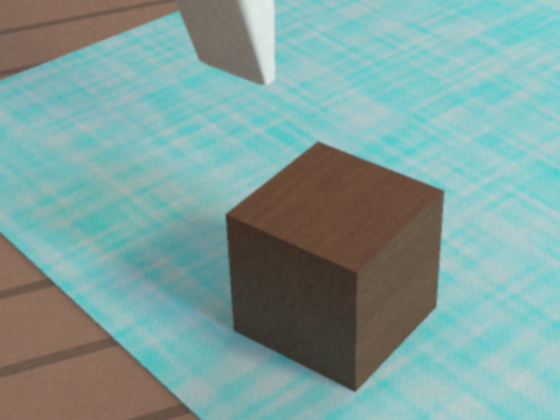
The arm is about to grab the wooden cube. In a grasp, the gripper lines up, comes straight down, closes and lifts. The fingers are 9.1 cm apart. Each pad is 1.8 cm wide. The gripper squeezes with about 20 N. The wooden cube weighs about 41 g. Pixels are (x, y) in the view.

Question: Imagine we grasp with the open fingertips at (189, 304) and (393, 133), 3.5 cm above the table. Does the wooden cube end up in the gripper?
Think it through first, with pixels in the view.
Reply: Way in: clear.
The fingers overlap it by 0.6 cm from their tips.
Width at the pads: 4.0 cm
Once gripped, the pads press on it head-on.
Weight: about 41 g
Center of mass: (336, 262), 1.0 cm horizontally from the middle of where it's gripped
The pads can hold that.
Answer: Yes.
